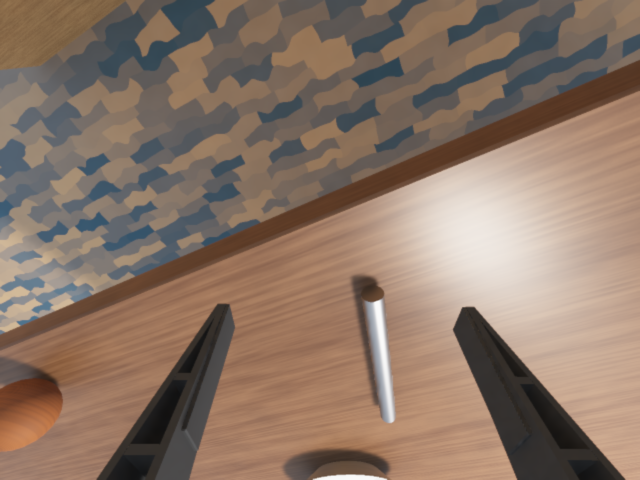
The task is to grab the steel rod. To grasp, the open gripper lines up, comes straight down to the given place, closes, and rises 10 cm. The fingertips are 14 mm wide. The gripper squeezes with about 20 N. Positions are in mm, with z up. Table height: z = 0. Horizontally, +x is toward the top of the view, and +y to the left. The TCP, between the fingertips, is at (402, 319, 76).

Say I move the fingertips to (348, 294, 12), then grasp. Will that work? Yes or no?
No
